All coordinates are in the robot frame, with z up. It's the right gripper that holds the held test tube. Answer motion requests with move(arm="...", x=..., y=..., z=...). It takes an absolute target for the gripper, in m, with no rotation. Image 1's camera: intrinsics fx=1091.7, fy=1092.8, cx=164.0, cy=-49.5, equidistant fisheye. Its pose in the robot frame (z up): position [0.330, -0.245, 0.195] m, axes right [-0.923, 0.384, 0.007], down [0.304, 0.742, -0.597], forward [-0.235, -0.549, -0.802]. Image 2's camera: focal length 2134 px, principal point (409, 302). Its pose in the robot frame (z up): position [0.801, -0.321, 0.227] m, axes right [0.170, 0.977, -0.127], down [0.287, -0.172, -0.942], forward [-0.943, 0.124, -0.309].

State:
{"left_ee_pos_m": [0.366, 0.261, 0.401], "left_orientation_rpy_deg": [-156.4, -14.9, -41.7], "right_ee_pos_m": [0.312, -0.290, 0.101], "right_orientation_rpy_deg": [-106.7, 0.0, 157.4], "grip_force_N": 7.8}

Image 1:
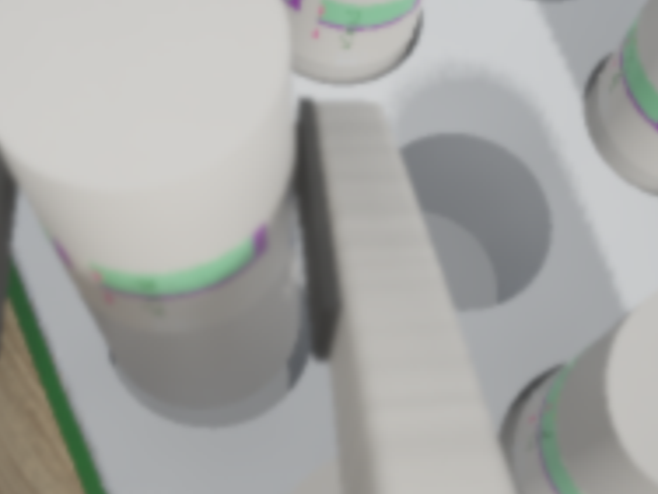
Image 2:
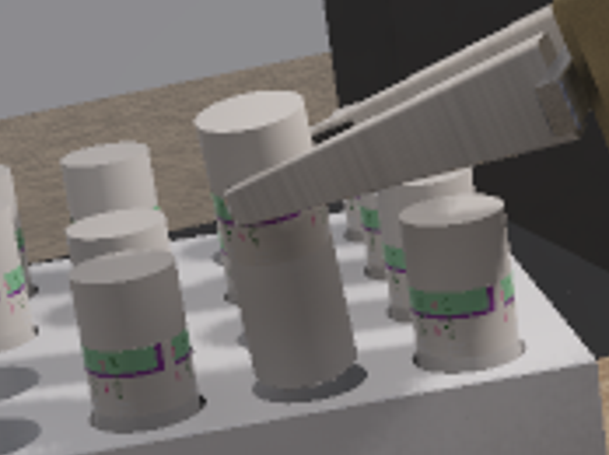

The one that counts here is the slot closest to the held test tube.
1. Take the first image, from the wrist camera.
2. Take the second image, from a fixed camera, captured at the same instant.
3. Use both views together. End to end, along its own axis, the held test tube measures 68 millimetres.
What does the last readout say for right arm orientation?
[-106.7, 0.0, 157.4]
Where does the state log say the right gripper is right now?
[0.312, -0.290, 0.101]
